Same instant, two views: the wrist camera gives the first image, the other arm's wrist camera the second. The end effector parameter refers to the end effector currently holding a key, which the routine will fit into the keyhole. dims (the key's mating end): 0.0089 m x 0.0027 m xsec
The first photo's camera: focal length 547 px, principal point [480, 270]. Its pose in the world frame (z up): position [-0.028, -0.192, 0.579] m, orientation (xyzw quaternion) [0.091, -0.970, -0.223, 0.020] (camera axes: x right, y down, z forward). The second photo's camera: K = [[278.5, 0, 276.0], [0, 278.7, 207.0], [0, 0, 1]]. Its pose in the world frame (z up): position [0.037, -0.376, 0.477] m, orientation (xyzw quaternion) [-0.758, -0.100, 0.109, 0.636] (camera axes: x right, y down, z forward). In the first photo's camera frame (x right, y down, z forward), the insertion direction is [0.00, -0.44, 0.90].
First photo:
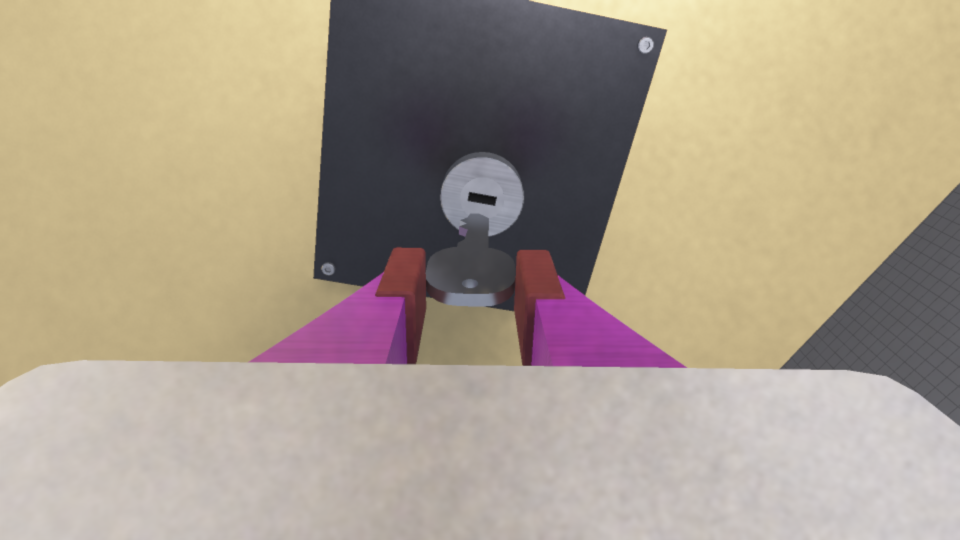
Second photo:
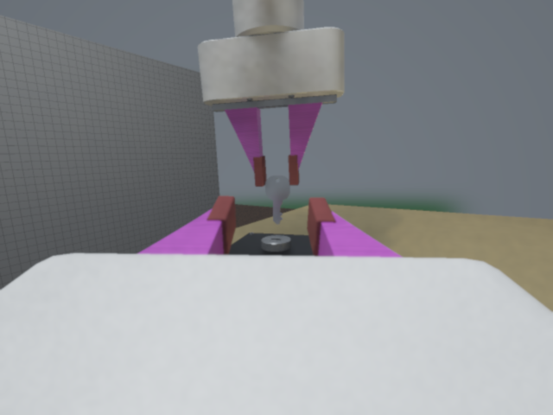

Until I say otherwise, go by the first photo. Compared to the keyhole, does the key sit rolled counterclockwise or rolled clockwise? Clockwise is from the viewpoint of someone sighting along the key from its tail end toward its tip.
Counterclockwise
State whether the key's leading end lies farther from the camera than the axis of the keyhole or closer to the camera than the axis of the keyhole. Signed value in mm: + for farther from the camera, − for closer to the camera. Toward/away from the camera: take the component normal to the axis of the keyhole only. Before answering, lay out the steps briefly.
The first photo: tip at [474, 217], keyhole at [482, 198]
The second photo: tip at [278, 223], keyhole at [276, 239]
Let g be the gap along the axis, d the offset away from the first photo's camera, and s the offset to the right in the first photo
s ≈ -2.4 mm
In the first photo it looks 5.7 mm out along the axis: 0.32 g + 0.95 d + 0.02 s = 5.7
In the second photo it looks 14.1 mm out along the axis: 0.96 g + 0.28 d + 0.04 s = 14.1
Solving: g = 14.4 mm, d = 1.2 mm
=> 1.2
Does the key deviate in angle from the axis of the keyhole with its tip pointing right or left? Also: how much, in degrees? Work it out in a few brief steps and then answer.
Tip at [474, 217]
30 mm back along its center line: [471, 267]
If it were straight, that would be at [473, 256]
The difference has a component of 2.1 px left
At about 3.77 px/mm, that's 2.1 / 3.77 = 0.6 mm
Its tail end leans asin(0.6 / 30) = 1° that way, so its tip points right
=> 1 deg right
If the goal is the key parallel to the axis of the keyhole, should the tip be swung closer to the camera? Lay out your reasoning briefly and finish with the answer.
Tip at [474, 217]
30 mm back along its center line: [471, 267]
If it were straight, that would be at [473, 256]
The difference has a component of 10.9 px farther from the camera
At about 3.42 px/mm, that's 10.9 / 3.42 = 3.2 mm
Its tail end leans asin(3.2 / 30) = 6° that way, so its tip points closer to the camera
=> No
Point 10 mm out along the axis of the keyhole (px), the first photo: [482, 208]
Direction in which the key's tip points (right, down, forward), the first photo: [0.02, -0.53, 0.85]
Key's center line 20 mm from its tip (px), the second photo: [277, 202]
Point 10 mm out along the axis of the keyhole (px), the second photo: [275, 228]
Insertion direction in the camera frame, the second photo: [0.04, 0.98, 0.17]
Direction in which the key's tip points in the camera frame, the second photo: [0.01, 1.00, 0.07]
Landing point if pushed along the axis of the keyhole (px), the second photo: [278, 238]
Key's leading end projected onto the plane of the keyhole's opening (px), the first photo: [475, 202]
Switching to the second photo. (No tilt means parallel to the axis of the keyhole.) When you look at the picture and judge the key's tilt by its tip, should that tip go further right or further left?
The tip should go further right.
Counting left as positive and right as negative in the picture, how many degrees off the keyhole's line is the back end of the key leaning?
-2°
